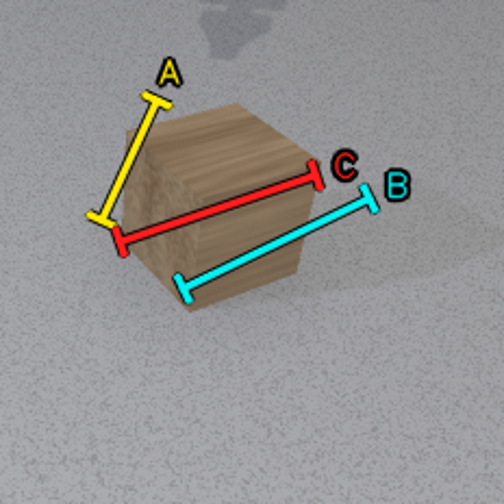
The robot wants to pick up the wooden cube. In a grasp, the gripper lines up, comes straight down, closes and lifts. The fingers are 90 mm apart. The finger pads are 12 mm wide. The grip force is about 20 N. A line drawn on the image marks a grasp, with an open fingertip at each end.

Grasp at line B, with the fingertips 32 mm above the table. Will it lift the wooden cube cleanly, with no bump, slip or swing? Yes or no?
No
